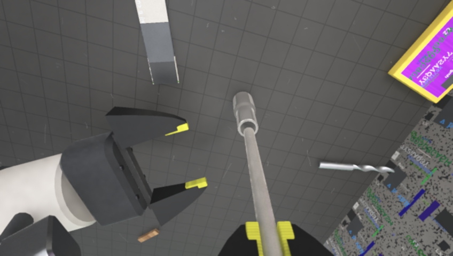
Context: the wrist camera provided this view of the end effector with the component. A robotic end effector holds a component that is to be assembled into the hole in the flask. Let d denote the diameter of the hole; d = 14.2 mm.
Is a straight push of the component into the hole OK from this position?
Yes. It's lined up and straight, so slide it straight in.
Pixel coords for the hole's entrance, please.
[248, 128]
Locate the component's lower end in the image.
[248, 131]
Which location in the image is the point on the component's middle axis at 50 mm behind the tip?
[255, 169]
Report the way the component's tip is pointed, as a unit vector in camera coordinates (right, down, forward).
[0.00, -0.48, 0.88]
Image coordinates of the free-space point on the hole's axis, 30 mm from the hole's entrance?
[251, 147]
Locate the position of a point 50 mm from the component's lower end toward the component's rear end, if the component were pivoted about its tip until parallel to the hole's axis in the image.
[255, 169]
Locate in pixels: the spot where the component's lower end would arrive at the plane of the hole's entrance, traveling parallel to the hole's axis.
[248, 128]
